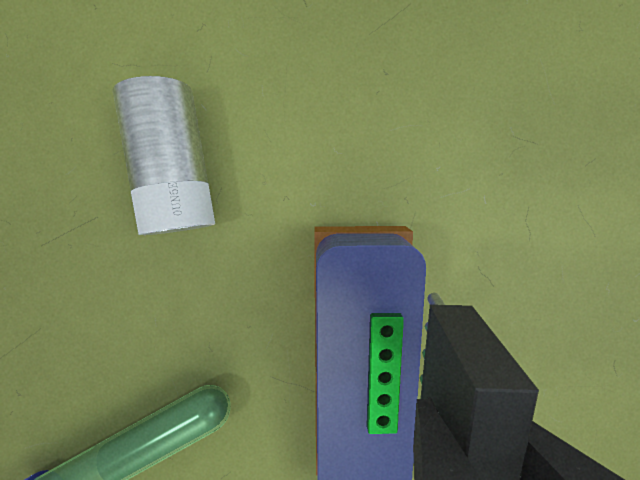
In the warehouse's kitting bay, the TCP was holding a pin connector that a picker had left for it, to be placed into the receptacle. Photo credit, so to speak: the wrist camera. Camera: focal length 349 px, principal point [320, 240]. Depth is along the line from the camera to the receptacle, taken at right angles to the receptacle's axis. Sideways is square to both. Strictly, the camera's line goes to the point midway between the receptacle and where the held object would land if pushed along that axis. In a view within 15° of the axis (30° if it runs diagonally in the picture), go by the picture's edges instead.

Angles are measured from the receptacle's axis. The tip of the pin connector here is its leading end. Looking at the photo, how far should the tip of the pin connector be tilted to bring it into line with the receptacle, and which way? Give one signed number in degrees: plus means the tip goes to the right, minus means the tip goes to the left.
-5°
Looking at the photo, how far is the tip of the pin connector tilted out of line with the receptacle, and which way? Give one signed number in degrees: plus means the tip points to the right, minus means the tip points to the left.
5°
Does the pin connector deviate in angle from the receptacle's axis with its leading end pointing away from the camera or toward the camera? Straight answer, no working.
toward
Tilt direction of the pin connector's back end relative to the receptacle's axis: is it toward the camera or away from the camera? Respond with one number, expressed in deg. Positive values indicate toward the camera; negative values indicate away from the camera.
-2
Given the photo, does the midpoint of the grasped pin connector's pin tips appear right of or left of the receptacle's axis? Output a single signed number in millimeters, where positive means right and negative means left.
14.3
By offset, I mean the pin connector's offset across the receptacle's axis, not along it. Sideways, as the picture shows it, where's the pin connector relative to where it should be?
Too far right
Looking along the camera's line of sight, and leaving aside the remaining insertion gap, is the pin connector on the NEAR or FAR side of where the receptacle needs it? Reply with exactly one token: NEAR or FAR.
NEAR
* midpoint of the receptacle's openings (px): [385, 378]
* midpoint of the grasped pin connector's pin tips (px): [428, 352]
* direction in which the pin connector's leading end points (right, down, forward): [0.05, -0.29, 0.96]
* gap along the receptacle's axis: 14.3 mm
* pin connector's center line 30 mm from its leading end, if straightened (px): [480, 440]
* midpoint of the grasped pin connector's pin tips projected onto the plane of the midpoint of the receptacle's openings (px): [413, 327]
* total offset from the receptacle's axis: 19.1 mm
